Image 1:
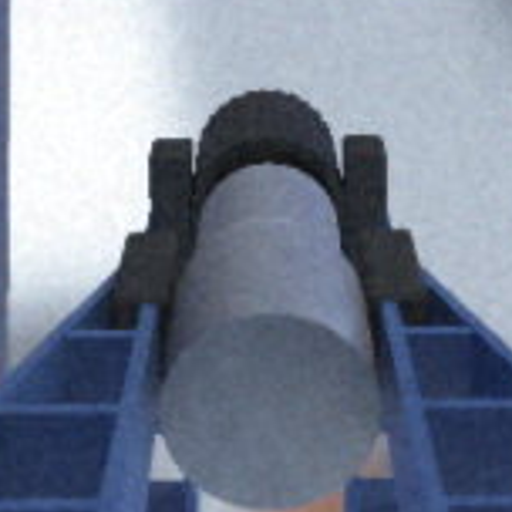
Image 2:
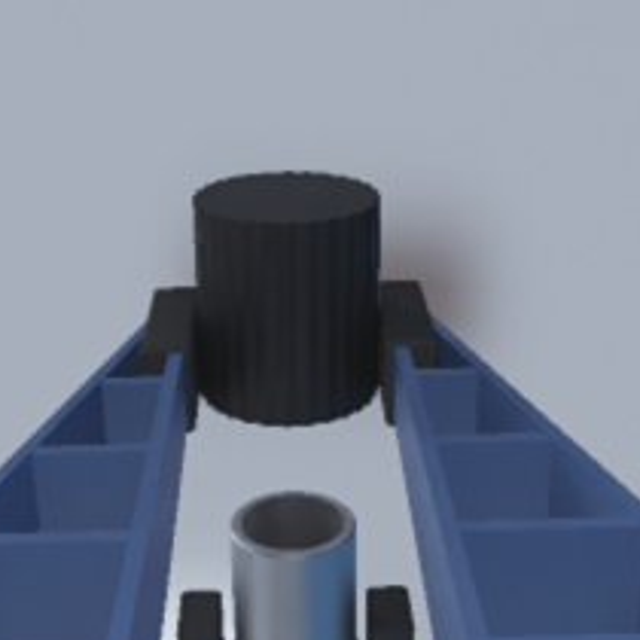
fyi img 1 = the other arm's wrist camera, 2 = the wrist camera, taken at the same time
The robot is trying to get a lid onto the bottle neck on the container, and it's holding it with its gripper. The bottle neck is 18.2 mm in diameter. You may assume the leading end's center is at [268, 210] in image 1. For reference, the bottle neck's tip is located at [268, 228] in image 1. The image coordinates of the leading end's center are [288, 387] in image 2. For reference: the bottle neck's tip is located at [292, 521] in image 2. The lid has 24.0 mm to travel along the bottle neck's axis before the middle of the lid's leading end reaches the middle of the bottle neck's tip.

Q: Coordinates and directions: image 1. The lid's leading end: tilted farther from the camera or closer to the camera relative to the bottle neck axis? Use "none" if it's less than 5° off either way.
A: none

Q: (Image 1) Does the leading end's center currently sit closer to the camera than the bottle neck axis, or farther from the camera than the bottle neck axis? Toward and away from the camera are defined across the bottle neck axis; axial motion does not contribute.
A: farther

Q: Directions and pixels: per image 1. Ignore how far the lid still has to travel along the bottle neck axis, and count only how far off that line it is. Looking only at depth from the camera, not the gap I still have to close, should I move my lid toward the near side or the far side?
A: Toward the near side.

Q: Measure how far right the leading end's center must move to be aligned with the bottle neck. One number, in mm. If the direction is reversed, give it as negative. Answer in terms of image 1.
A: -0.1

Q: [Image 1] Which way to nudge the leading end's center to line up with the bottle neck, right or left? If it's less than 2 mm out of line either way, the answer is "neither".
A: neither
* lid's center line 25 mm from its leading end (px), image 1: [266, 157]
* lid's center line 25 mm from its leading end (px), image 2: [286, 202]
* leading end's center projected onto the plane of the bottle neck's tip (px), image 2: [292, 545]
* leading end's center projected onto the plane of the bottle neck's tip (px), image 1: [269, 272]
